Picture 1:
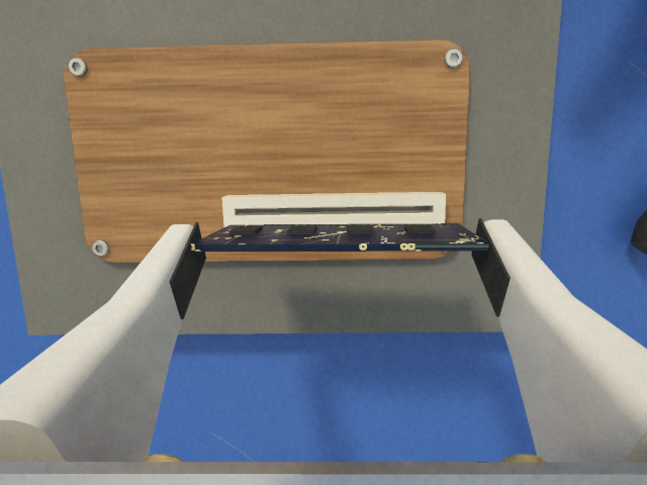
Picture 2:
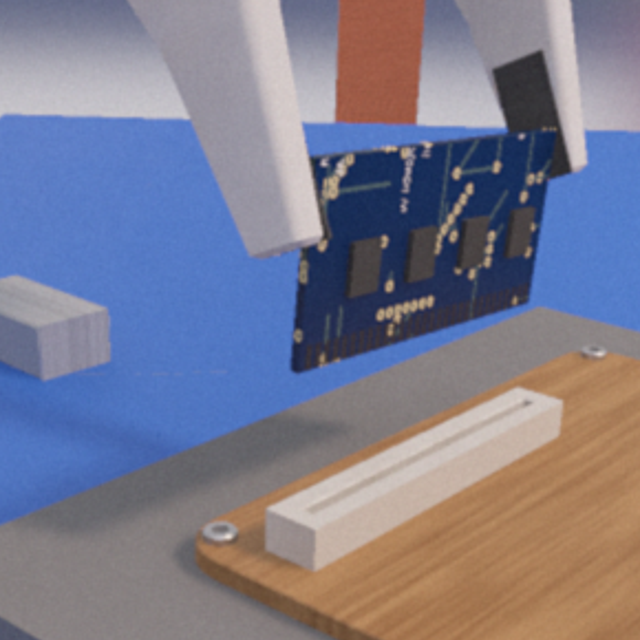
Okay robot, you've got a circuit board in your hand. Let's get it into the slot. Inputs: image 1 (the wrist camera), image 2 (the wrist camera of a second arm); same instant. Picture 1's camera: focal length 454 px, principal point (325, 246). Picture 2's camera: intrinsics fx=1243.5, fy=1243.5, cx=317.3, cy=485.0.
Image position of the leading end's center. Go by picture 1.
(341, 226)

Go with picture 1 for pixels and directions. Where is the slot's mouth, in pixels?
(333, 211)

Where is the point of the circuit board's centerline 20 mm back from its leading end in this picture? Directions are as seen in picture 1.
(338, 239)

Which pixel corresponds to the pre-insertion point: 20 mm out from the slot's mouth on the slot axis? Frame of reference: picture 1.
(333, 221)

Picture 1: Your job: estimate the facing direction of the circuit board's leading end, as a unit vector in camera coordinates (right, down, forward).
[0.08, -0.19, 0.98]

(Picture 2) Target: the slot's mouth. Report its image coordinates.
(430, 449)

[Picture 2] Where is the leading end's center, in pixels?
(422, 334)

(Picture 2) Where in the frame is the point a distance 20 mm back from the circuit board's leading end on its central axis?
(438, 208)

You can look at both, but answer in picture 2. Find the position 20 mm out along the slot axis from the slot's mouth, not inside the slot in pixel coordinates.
(439, 334)

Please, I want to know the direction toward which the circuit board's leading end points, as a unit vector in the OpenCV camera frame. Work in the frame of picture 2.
[-0.09, 0.91, 0.41]

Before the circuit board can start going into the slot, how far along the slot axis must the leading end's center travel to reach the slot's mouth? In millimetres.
20 mm

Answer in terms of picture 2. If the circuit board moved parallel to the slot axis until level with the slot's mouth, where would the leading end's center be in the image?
(413, 450)

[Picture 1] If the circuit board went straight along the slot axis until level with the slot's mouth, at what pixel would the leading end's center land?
(341, 215)

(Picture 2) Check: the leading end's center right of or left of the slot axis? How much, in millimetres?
3 mm left

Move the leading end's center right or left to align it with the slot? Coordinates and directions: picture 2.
Right

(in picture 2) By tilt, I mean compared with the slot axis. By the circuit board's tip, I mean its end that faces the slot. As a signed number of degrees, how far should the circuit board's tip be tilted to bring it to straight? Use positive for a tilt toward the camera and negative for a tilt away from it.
-2°

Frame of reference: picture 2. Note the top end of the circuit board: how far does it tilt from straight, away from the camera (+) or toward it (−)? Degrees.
2°

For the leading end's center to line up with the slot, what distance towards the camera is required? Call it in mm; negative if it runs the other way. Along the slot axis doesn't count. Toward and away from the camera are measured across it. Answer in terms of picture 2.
-1

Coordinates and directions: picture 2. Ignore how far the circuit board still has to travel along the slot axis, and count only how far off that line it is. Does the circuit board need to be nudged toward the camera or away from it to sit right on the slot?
Away from it

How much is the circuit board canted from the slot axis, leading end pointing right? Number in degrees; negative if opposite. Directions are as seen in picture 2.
-3

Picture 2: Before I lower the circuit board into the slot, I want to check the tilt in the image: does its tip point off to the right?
No
